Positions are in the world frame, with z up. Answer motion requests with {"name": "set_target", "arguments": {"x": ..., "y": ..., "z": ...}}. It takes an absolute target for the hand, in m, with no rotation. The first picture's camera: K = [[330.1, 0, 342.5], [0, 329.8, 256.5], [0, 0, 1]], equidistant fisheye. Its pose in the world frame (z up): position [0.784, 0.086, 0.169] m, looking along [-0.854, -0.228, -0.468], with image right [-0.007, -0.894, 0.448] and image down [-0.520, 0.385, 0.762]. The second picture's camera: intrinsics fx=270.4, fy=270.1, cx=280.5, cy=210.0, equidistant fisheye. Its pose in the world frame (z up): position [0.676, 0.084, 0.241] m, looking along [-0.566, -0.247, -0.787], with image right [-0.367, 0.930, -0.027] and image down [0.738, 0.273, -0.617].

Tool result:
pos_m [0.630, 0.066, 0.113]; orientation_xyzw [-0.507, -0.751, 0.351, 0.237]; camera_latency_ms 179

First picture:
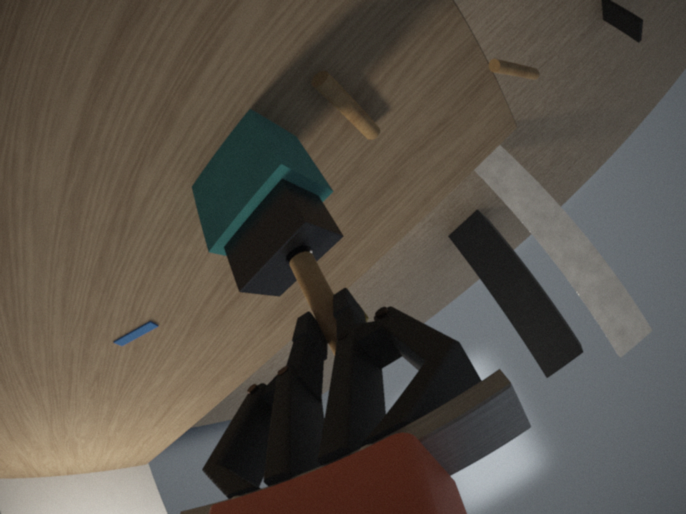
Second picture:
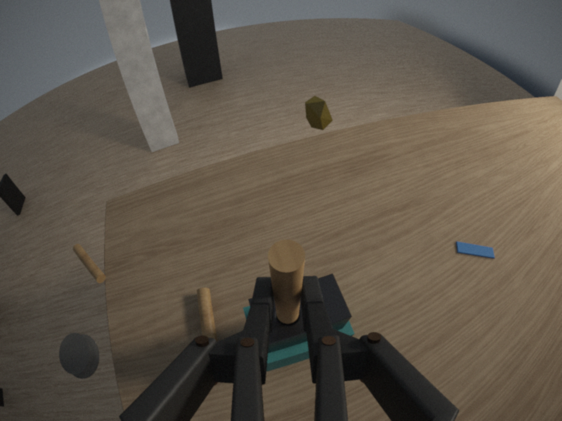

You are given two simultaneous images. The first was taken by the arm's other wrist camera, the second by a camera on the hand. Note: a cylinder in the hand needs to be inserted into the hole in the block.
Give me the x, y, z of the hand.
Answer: [0.630, 0.066, 0.113]
